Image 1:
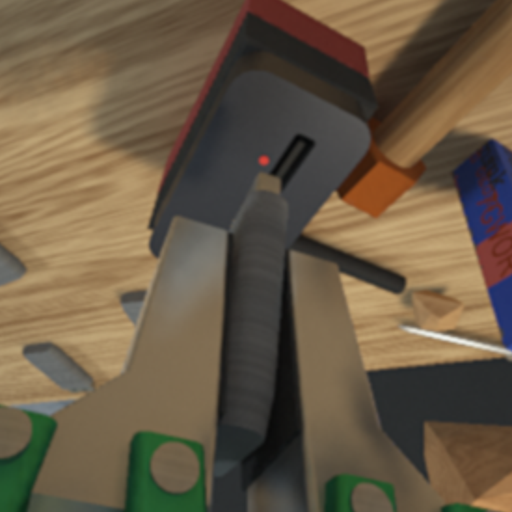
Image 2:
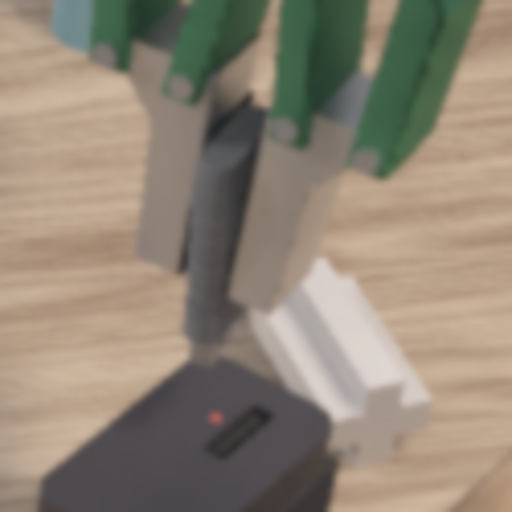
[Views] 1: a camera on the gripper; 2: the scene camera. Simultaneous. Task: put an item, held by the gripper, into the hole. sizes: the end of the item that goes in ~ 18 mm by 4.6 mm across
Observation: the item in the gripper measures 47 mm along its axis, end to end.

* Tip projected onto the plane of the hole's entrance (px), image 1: (256, 156)
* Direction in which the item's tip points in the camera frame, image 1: [0.14, -0.74, 0.66]
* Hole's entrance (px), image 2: (239, 431)
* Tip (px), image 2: (220, 337)
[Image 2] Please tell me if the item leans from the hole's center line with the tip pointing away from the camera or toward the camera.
Away
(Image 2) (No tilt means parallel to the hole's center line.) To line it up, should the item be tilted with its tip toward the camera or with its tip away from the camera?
Tilt it 5° with its tip toward the camera.
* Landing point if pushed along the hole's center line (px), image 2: (206, 415)
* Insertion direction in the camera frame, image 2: [-0.08, 0.77, 0.63]
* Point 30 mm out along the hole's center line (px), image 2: (263, 303)
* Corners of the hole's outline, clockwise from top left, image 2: (200, 448), (254, 403), (276, 414), (223, 460)
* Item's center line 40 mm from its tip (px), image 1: (225, 403)
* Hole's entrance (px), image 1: (285, 169)
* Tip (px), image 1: (253, 208)
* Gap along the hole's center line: 18.5 mm
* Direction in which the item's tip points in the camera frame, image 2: [0.00, 0.72, 0.69]
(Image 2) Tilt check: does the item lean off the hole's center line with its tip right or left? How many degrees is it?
Right, 4°
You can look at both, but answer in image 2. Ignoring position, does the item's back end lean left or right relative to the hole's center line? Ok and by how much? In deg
Left, 4°
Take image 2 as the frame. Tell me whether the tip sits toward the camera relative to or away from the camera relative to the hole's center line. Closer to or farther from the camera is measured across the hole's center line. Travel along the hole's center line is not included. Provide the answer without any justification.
Away
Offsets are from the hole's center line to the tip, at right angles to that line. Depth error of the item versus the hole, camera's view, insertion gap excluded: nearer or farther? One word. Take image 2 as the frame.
farther
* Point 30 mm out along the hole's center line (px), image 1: (287, 262)
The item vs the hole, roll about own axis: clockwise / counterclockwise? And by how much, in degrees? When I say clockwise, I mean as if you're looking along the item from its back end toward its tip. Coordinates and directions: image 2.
Counterclockwise, 7°
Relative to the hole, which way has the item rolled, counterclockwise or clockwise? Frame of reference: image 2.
Counterclockwise
